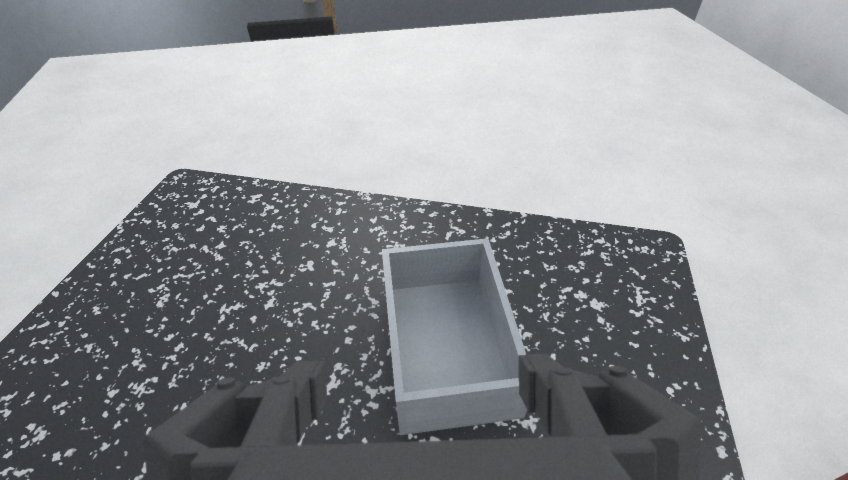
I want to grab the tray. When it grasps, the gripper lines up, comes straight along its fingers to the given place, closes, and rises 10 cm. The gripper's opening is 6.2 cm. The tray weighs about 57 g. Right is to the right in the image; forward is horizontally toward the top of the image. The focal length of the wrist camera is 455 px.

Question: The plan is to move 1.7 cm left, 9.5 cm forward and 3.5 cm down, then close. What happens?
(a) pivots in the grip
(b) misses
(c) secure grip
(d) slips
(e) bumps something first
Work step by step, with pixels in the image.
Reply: Open fingertips: [332, 244] and [450, 241]
Their height above the table: 6.9 cm
Way in: clear.
Between the pads: nothing. They close 3.4 cm to the side of it.
Answer: b
